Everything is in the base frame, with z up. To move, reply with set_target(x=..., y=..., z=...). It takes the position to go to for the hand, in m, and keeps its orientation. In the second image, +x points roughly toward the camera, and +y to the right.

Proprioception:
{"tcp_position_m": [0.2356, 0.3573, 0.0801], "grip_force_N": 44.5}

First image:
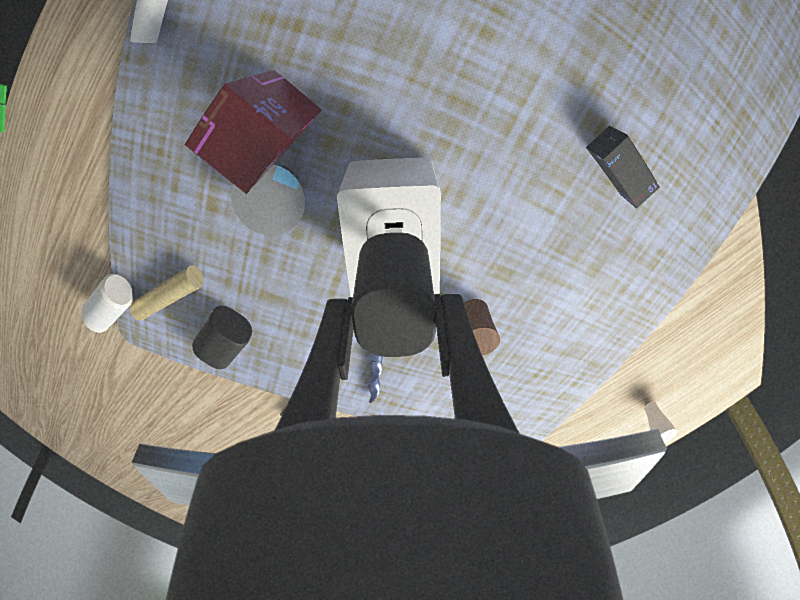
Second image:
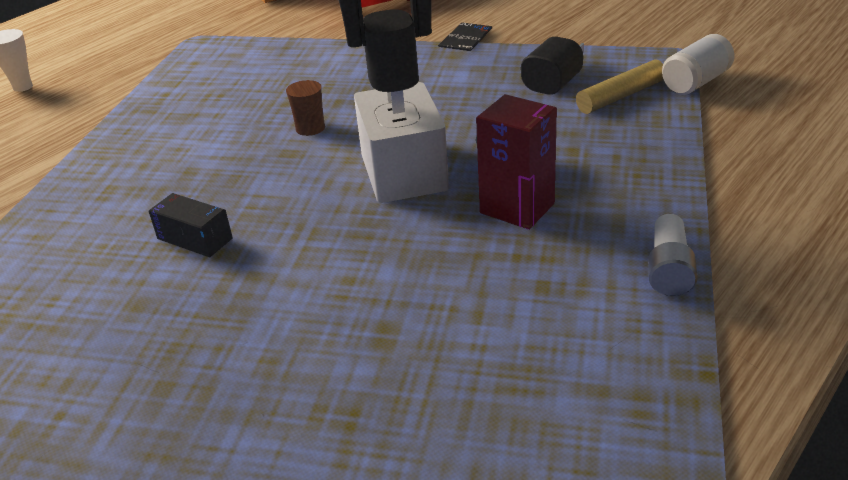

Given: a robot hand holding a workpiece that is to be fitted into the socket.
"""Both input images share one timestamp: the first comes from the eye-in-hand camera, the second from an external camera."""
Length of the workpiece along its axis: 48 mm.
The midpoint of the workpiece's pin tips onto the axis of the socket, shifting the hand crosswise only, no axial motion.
set_target(x=0.2357, y=0.3573, z=0.0801)
